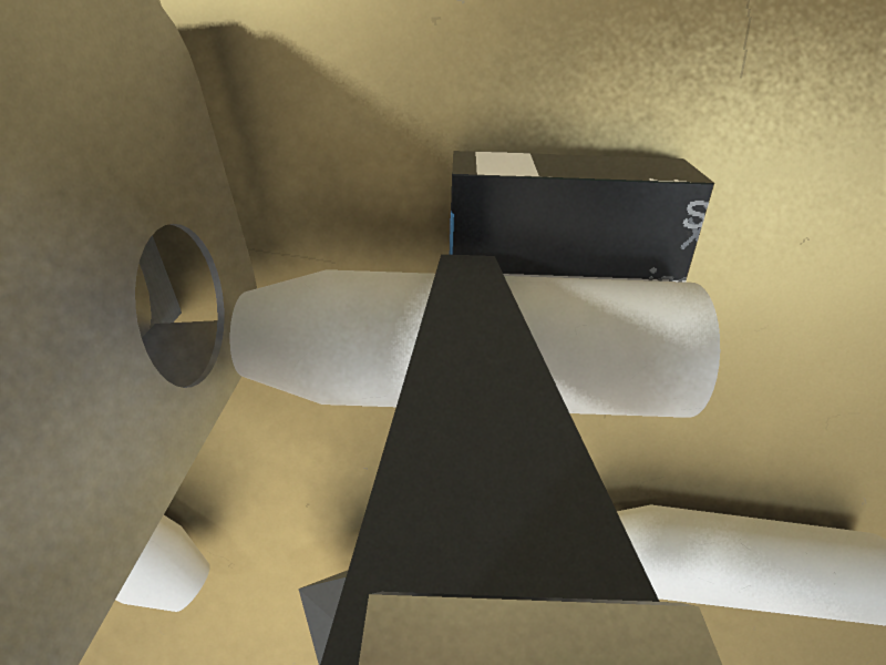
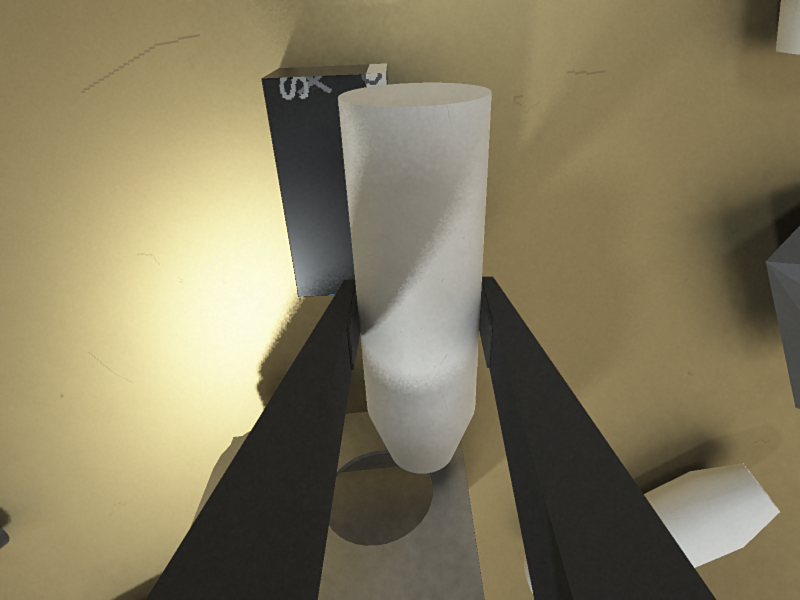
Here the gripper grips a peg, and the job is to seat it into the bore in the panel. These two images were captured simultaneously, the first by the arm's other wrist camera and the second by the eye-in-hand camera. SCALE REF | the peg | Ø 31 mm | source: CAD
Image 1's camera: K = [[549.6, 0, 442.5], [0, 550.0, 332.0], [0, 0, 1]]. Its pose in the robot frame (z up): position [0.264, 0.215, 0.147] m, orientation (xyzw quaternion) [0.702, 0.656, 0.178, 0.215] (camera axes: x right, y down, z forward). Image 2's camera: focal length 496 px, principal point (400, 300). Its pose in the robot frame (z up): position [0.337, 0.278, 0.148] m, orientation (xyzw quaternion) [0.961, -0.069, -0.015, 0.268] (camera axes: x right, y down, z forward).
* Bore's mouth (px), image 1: (186, 306)
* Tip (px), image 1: (246, 334)
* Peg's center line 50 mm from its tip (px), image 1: (462, 341)
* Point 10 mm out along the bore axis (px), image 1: (234, 303)
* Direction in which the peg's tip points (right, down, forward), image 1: [-1.00, -0.03, 0.00]
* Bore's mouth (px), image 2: (377, 493)
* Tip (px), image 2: (421, 447)
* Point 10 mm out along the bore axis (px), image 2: (372, 470)
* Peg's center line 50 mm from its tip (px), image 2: (418, 309)
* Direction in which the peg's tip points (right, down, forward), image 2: [0.04, 0.86, 0.51]
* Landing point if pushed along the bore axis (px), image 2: (423, 458)
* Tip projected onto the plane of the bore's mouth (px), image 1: (226, 335)
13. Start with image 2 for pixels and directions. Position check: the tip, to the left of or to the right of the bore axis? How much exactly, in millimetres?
Right, 15.8 mm
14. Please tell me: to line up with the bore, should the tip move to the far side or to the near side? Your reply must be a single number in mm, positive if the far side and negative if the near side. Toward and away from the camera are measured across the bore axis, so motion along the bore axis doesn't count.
-8.9
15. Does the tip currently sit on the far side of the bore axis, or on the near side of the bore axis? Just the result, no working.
Far side
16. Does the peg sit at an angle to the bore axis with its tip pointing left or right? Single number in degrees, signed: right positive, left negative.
-6.0
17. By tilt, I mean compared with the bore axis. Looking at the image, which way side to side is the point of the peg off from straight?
Left
